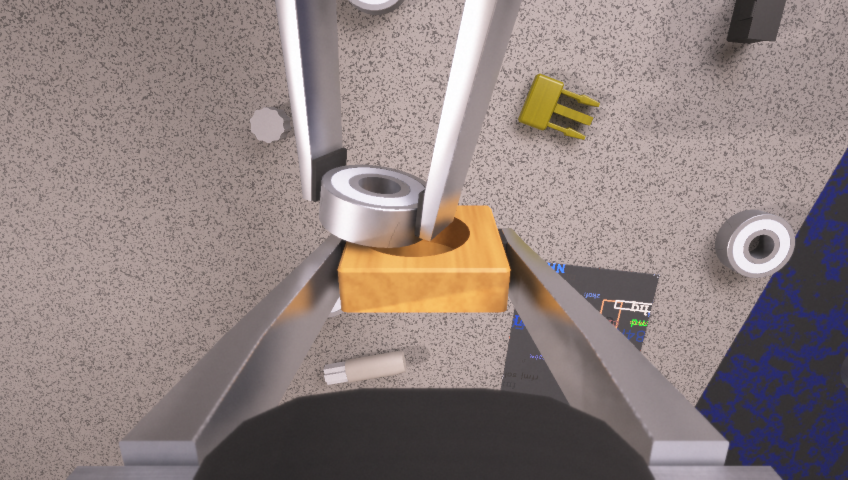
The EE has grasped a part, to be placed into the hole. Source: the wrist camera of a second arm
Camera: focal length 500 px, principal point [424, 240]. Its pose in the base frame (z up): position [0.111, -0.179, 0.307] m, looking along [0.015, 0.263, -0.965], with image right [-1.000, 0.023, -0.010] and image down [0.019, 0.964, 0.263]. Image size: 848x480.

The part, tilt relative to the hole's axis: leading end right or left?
left
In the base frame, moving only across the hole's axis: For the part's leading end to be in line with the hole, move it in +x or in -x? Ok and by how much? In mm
14.6 mm -x
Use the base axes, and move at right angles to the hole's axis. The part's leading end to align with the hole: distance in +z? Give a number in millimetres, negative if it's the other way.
1.3
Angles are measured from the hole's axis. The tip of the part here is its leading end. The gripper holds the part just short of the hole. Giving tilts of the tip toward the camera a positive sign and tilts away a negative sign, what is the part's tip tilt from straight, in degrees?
-2°
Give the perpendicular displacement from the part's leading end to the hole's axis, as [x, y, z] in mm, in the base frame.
[-14.6, 0.6, 1.3]
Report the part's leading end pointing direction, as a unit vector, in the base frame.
[0.20, 0.96, -0.21]
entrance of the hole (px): [414, 231]
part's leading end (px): [374, 220]
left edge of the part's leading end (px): [319, 213]
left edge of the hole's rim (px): [359, 232]
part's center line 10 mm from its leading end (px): [378, 195]
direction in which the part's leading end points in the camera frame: [-0.17, 0.87, 0.46]
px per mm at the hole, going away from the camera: 1.2
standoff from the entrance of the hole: 3.7 mm
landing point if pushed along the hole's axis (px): [375, 229]
